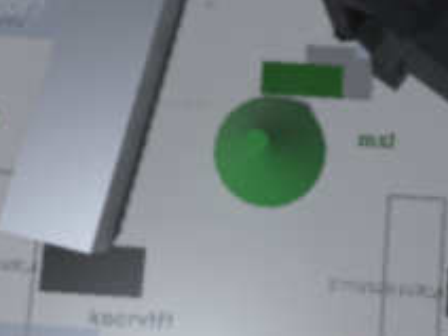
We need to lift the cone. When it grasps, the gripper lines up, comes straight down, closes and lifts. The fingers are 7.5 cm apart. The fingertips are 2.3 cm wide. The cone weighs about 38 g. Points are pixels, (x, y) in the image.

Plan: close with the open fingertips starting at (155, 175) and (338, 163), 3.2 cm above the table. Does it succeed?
Yes
